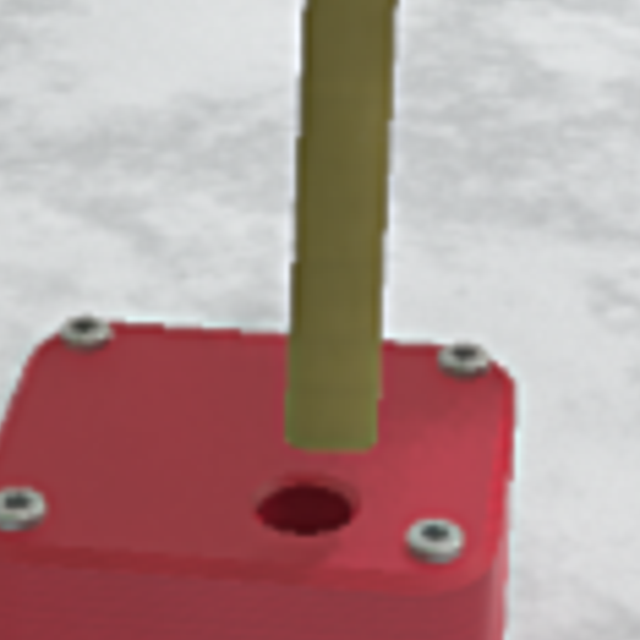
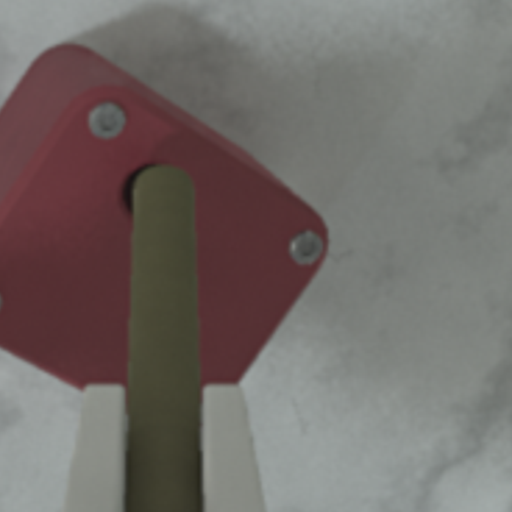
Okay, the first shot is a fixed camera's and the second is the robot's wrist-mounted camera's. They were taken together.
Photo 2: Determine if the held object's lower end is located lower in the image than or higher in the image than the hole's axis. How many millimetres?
3.8 mm higher

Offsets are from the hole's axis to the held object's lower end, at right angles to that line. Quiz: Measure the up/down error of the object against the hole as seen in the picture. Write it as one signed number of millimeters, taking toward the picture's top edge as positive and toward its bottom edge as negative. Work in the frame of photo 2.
+3.8 mm

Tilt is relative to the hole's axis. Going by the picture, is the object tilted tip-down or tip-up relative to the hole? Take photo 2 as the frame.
tip-up

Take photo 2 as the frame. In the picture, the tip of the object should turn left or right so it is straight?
left
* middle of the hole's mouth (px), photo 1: (305, 503)
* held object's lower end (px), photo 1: (329, 447)
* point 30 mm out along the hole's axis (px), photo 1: (306, 208)
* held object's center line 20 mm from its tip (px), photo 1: (340, 219)
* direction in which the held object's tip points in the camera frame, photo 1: [-0.05, 0.98, 0.17]
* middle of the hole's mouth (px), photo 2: (152, 193)
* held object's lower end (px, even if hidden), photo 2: (164, 185)
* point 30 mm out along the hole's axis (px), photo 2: (213, 269)
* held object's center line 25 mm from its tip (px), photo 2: (164, 315)
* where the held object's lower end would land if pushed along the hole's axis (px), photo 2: (149, 169)
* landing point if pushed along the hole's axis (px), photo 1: (329, 522)

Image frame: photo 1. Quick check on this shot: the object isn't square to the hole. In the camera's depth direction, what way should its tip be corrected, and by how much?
Away from the camera, 25.2°

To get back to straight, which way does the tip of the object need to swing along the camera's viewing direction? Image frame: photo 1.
Away from the camera
